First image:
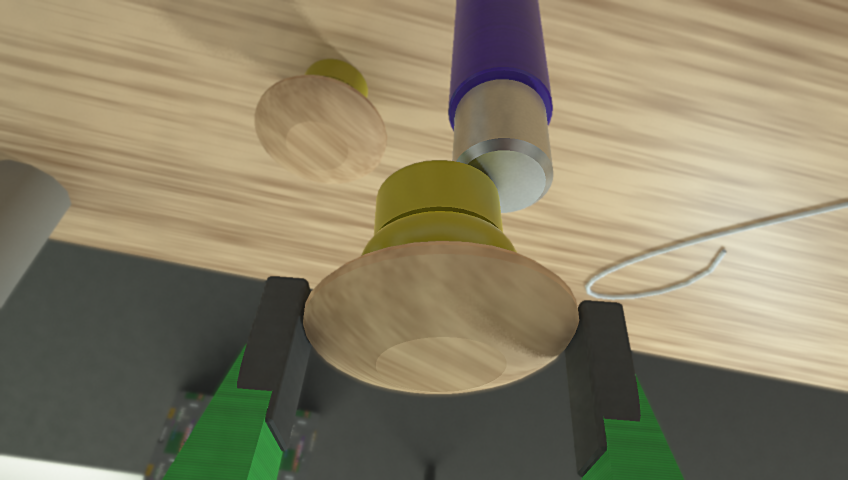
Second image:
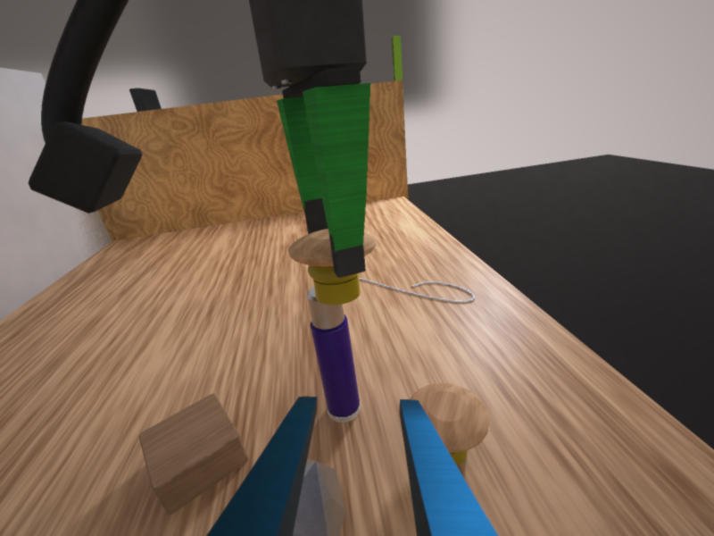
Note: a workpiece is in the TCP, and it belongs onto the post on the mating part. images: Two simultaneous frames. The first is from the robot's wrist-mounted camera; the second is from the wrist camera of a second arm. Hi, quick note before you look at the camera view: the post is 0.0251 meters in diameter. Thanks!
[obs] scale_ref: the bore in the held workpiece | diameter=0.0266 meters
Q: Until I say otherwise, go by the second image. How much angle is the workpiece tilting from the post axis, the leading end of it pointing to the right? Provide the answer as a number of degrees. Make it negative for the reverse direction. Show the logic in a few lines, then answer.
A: Leading end at [338, 294]
10 mm back along its center line: [336, 281]
If it were straight, that would be at [336, 282]
The difference has a component of 0.5 px to the right
At about 1.46 px/mm, that's 0.5 / 1.46 = 0.3 mm
Its back end leans asin(0.3 / 10) = 2° that way, so its leading end points to the left
Final answer: -2

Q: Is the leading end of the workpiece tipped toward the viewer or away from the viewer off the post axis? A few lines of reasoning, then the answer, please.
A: If it were straight, the workpiece would be seen about 60° from end-on
It's seen about 65° from end-on
Its back end leans 65 - 60 = 5° away from the viewer, so its leading end points toward the viewer
Final answer: Toward

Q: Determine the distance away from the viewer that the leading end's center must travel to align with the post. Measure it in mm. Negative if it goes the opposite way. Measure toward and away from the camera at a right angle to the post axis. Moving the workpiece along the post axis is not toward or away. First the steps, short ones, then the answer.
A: The second image: leading end at [338, 294], post at [323, 289]
The first image: leading end at [437, 203], post at [501, 183]
Let g be the gap along the axis, d the offset away from the second image's camera, and s the offset to the right in the second image
s ≈ 9.9 mm
In the second image it looks -5.3 mm out along the axis: 0.88 g + 0.48 d - 0.01 s = -5.3
In the first image it looks -16.3 mm across the axis (right is positive): 0.93 d - 0.36 s = -16.3
Solving: g = 1.6 mm, d = -13.7 mm
Final answer: 13.7

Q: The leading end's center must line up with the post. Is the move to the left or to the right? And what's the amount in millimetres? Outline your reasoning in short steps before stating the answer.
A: Leading end at [338, 294], post at [323, 289]
Gap along the axis ≈ 1.6 mm
Pushed straight on, it lands at [338, 296]
Its miss has a component of 13.9 px to the right
Scale that way ≈ 1.4 px/mm
Offset = 13.9 / 1.4 = 9.9 mm
Final answer: Left, 9.9 mm
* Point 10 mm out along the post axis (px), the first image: [502, 213]
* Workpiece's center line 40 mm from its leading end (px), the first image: [440, 347]
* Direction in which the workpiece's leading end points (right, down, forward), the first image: [0.00, -0.80, 0.61]
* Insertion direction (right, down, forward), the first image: [0.07, -0.76, 0.65]
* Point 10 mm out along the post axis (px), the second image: [320, 277]
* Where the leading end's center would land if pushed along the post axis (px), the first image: [437, 199]
